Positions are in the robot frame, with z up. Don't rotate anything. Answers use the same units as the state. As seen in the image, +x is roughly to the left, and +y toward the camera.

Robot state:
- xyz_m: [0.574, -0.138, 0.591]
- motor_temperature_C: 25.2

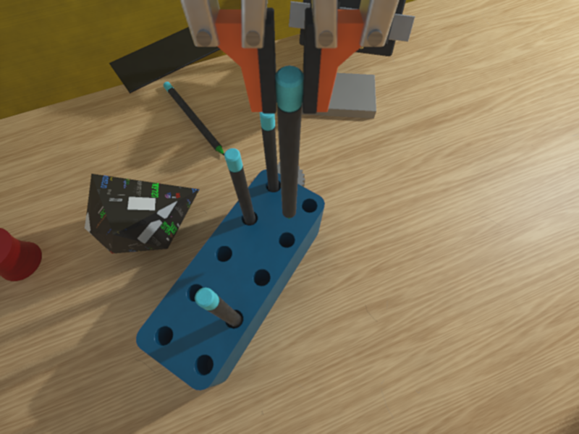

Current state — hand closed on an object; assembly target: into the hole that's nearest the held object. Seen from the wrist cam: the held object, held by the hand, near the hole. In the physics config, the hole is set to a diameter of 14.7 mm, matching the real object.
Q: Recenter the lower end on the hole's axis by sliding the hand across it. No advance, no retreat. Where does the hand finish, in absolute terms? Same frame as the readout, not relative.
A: [0.576, -0.137, 0.591]
